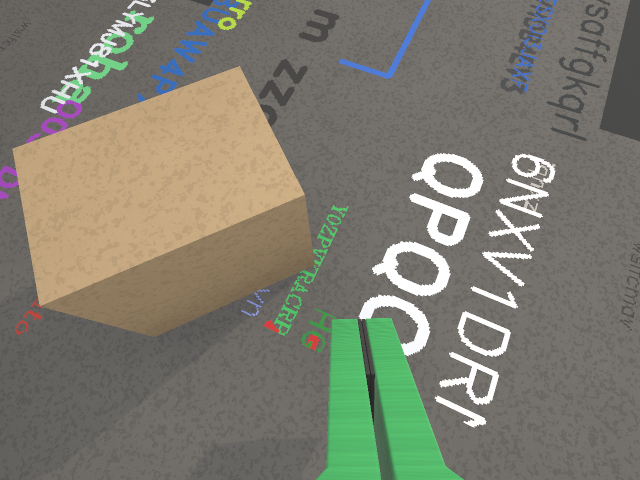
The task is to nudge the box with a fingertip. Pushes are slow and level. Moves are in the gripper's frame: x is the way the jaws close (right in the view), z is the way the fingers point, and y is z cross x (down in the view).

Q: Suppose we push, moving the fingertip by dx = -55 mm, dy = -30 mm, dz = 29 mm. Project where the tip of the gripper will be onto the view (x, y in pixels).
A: (210, 236)

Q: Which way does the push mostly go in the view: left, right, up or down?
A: left

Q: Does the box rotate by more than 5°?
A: No

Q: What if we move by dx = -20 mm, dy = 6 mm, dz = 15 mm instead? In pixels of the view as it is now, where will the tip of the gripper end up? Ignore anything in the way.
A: (305, 333)
